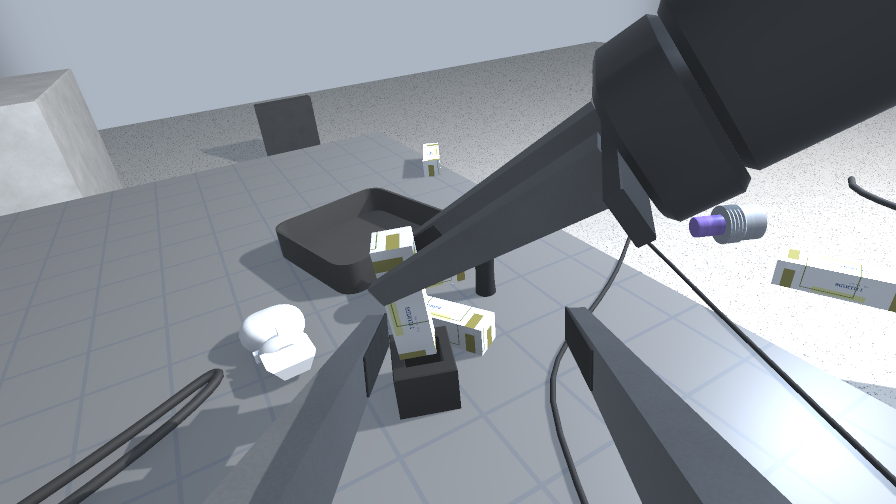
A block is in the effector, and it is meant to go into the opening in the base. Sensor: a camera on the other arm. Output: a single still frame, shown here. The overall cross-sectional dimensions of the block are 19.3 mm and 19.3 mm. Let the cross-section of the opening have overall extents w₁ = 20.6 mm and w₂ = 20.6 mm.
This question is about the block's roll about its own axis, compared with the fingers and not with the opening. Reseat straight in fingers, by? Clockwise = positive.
+19°

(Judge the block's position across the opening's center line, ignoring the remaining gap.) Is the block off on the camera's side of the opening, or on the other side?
the other side

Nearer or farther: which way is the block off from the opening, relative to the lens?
Farther

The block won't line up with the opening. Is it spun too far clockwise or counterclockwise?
It's spun 5° too far clockwise.

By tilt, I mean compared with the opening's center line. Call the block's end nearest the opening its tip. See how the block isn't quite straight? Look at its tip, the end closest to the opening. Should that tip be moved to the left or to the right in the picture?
Left

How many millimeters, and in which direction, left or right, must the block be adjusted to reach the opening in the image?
1.8 mm, right

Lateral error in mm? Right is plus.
-1.8 mm

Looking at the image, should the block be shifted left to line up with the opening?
No
